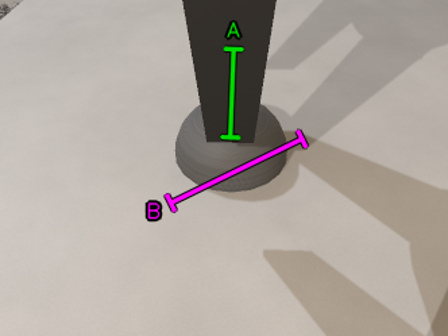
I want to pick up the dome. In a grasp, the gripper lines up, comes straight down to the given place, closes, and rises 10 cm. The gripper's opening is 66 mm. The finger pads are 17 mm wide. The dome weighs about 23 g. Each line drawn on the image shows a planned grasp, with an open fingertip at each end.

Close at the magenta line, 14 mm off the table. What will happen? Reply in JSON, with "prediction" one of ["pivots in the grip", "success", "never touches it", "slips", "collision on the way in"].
{"prediction": "slips"}
